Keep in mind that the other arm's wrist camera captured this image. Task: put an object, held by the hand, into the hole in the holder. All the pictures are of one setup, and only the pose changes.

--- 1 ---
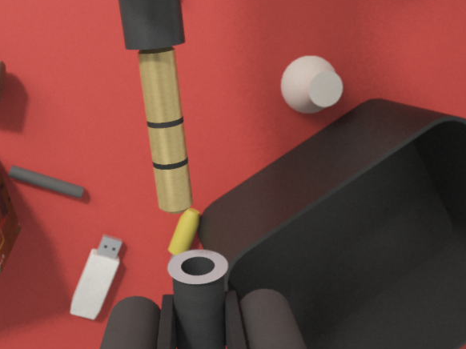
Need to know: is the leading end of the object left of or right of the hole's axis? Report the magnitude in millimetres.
left, 3.6 mm
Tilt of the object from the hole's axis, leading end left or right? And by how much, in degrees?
right, 4 degrees
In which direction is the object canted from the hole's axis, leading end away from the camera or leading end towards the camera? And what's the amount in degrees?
0 degrees
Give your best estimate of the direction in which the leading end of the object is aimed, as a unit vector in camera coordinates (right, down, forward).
[0.10, 0.95, 0.29]

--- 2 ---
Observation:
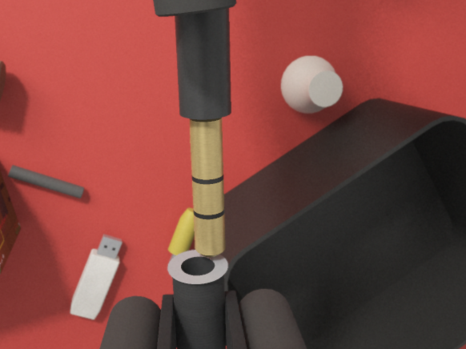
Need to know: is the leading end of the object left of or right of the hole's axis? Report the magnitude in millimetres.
right, 2.7 mm
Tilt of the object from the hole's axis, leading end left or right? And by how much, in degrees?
0 degrees
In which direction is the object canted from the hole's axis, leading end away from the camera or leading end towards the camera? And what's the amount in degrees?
towards, 1 degree
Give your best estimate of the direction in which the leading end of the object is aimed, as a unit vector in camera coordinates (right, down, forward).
[0.04, 0.96, 0.28]

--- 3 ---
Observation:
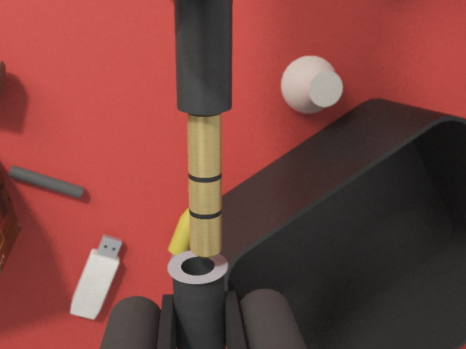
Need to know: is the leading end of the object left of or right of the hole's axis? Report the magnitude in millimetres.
right, 1.8 mm
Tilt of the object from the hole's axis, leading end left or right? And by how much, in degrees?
left, 1 degree
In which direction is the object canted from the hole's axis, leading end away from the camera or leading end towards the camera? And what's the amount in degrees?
0 degrees
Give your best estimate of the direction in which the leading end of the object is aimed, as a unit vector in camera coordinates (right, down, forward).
[0.01, 0.95, 0.30]

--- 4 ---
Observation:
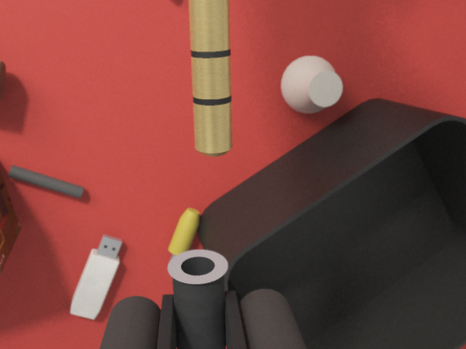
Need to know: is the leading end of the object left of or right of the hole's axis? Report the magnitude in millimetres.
right, 3.8 mm
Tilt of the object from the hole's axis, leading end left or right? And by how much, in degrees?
0 degrees
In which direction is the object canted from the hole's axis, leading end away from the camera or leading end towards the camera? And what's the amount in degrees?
0 degrees
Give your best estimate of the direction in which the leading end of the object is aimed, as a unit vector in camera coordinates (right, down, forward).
[0.04, 0.95, 0.30]

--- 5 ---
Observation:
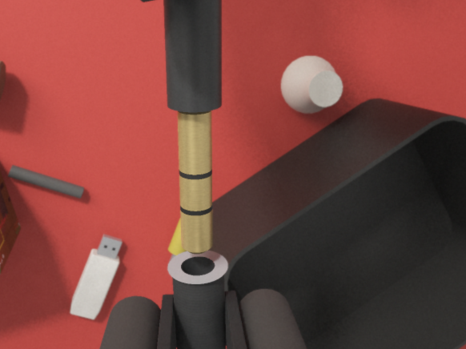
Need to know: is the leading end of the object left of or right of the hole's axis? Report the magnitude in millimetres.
0.0 mm
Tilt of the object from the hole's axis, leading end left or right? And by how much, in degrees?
left, 1 degree
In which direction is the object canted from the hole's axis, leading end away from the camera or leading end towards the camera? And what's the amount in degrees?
away, 1 degree
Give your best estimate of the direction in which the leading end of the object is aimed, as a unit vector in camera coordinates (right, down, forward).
[0.01, 0.95, 0.31]

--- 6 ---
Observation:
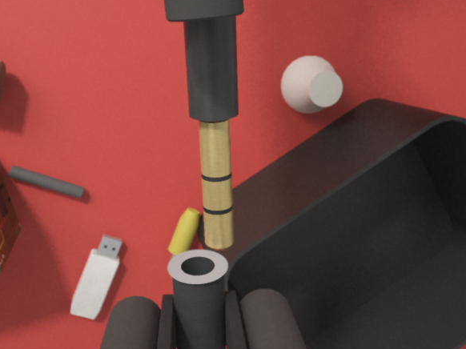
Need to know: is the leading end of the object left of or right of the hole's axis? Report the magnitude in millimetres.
right, 4.8 mm
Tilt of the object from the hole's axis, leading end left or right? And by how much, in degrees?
right, 1 degree
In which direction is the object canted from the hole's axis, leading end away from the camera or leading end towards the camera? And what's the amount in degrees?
away, 1 degree
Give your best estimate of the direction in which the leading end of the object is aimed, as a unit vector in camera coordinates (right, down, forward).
[0.05, 0.95, 0.31]

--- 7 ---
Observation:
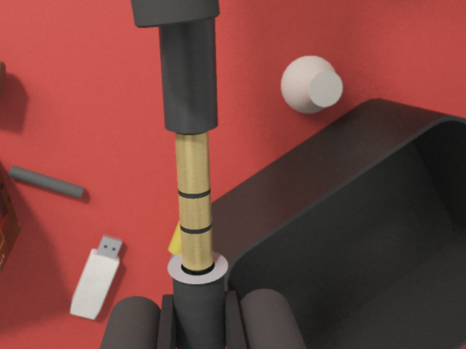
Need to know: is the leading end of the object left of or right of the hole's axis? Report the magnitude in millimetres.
0.0 mm
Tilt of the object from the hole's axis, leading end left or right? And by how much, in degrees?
0 degrees
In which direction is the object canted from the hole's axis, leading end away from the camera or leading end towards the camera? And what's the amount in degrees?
0 degrees
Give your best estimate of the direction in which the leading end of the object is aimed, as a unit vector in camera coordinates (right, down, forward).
[0.04, 0.95, 0.30]

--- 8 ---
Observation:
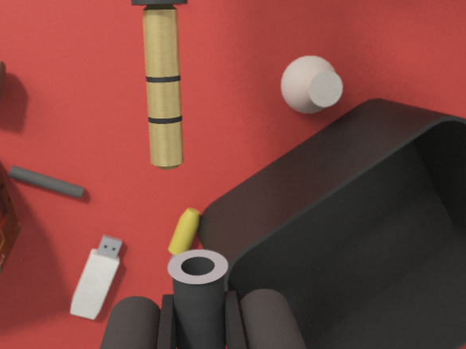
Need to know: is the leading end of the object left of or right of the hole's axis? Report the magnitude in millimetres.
left, 4.9 mm
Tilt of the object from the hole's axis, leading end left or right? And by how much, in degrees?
left, 1 degree
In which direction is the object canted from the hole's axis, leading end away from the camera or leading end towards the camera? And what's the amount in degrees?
towards, 4 degrees
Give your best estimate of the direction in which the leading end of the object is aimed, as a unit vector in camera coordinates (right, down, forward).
[0.03, 0.97, 0.23]
